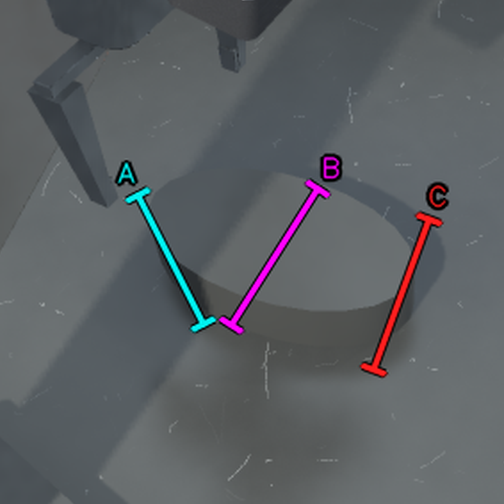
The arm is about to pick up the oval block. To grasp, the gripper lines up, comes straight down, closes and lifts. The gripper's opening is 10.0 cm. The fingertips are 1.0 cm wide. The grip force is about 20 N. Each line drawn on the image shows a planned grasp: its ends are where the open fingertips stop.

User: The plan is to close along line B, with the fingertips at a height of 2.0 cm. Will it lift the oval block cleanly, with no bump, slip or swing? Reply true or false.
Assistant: true
